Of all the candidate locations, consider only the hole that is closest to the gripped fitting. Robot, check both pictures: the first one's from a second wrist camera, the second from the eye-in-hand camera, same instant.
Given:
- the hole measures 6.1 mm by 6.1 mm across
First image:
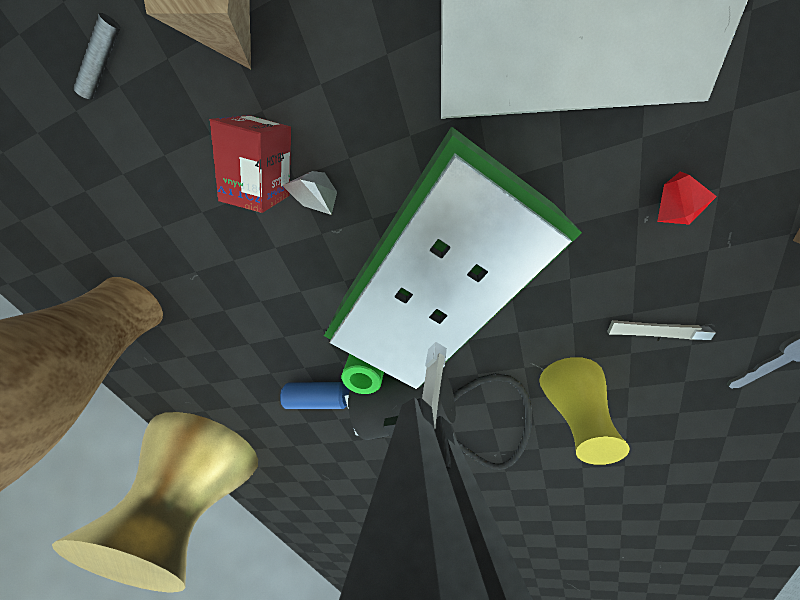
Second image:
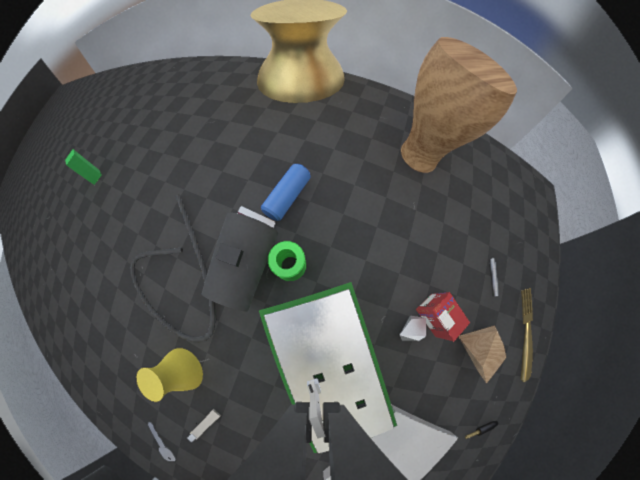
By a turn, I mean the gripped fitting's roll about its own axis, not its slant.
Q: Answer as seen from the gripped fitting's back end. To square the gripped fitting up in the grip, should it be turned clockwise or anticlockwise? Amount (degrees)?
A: clockwise, 17.5°
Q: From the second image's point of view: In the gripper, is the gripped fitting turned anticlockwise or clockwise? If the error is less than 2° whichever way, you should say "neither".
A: anticlockwise
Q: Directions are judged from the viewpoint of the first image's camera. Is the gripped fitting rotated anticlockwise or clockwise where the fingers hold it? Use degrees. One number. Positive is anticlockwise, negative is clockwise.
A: 17.5
